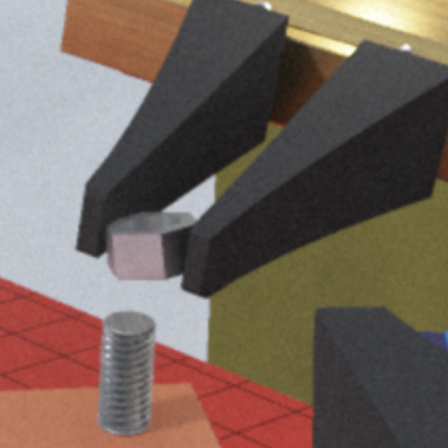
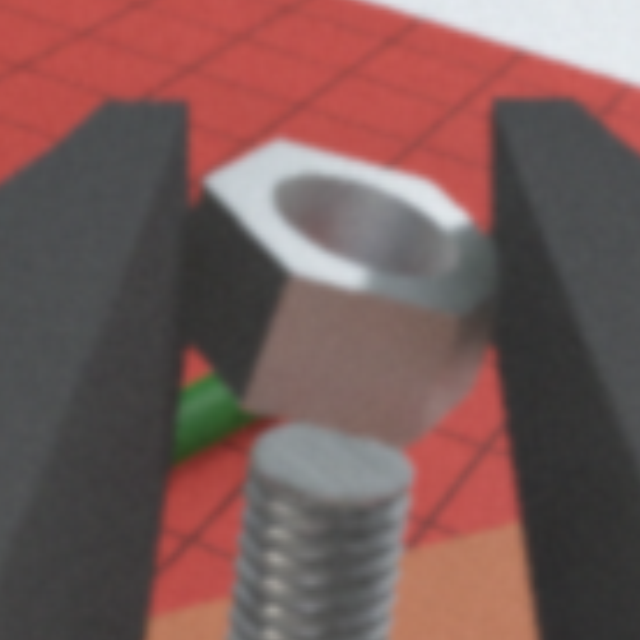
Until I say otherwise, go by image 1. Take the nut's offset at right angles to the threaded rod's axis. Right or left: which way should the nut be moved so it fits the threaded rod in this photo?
left
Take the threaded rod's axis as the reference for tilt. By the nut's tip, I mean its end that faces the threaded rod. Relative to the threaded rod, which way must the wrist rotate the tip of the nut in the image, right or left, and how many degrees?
Left, 9 degrees
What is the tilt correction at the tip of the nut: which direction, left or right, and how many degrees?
Left, 9°
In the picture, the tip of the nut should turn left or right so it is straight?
left
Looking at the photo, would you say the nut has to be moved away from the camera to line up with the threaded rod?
No
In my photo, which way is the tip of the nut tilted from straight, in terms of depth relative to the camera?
Toward the camera
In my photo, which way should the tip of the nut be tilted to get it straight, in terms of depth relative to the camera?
Away from the camera
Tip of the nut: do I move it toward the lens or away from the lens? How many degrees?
Away from the lens, 9°
